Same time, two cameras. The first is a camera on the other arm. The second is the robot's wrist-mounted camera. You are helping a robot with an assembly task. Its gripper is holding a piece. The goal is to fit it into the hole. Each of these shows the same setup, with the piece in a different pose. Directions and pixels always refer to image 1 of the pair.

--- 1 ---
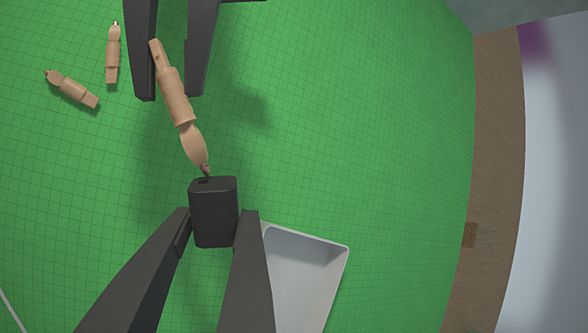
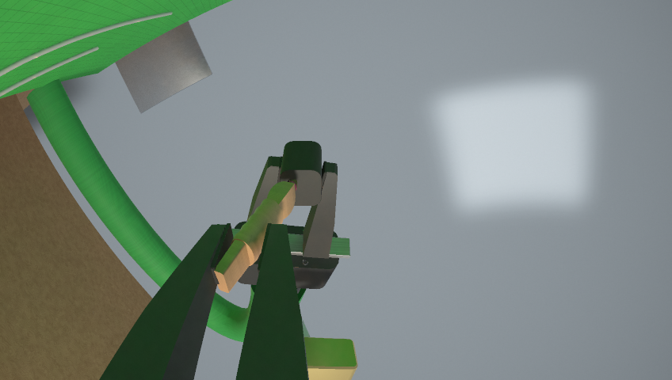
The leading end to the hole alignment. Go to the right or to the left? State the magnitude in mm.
3 mm left
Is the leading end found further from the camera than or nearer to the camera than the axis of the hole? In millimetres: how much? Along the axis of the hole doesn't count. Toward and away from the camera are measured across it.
3 mm further
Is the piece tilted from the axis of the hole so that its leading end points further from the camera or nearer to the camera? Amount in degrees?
9° nearer
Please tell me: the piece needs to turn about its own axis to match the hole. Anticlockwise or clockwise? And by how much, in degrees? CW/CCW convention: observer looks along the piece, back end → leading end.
2° clockwise
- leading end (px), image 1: (208, 175)
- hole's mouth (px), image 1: (203, 181)
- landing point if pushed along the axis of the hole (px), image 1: (208, 179)

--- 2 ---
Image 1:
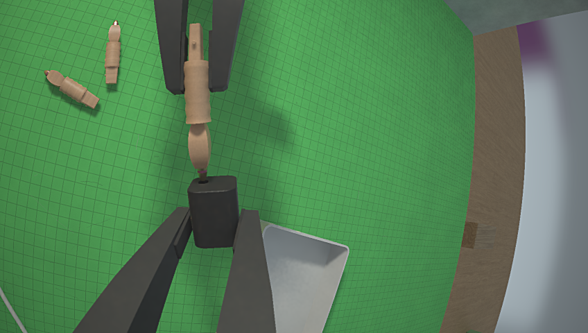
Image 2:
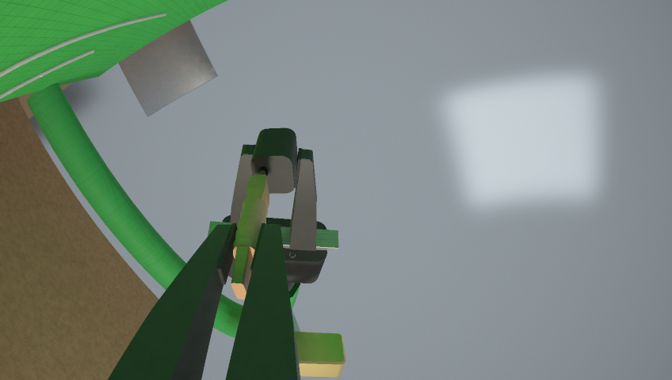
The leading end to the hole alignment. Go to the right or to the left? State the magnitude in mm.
0 mm
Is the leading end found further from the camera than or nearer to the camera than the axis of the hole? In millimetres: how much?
0 mm
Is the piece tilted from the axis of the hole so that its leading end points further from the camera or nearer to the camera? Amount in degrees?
0°
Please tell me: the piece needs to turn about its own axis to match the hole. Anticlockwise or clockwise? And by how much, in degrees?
0°
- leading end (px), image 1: (203, 180)
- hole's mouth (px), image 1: (203, 181)
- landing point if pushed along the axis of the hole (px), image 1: (203, 181)

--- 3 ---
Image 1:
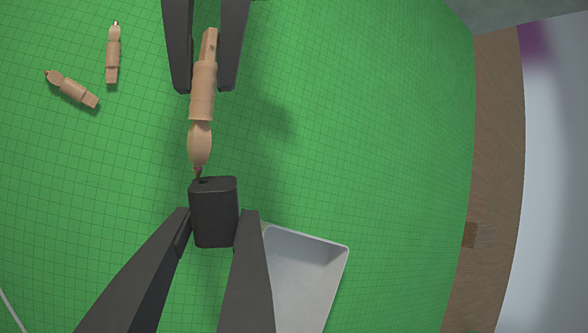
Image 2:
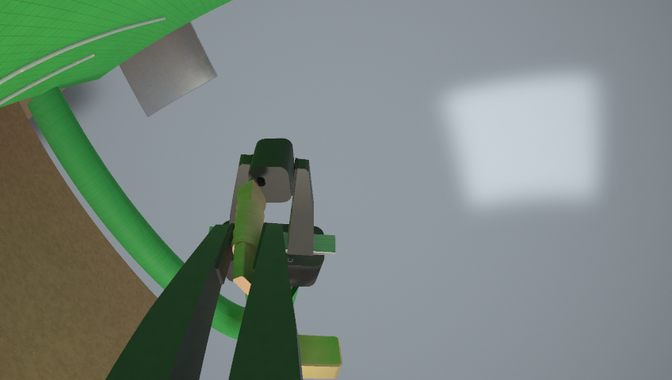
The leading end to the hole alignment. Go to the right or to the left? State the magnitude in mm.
3 mm right
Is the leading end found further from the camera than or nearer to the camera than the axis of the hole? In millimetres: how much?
3 mm further
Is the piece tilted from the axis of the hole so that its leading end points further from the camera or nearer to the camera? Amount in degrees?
5° nearer
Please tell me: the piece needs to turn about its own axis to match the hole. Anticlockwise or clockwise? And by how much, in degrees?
23° clockwise
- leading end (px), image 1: (196, 177)
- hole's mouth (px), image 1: (203, 181)
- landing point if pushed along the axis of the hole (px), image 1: (197, 180)
